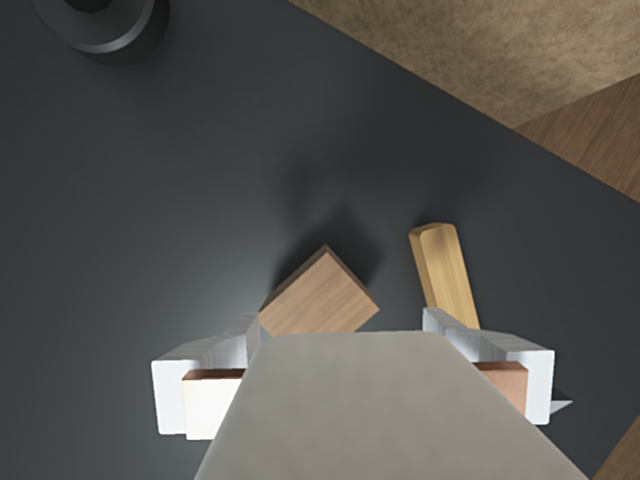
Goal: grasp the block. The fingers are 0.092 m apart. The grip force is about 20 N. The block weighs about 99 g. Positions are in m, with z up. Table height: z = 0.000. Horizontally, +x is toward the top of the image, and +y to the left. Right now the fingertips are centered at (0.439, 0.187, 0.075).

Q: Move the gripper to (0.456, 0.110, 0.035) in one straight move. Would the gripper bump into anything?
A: Yes.

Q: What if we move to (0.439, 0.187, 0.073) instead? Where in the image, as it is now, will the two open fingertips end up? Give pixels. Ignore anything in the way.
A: (260, 329) and (421, 324)

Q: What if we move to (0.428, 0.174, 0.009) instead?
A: (295, 305) and (405, 302)
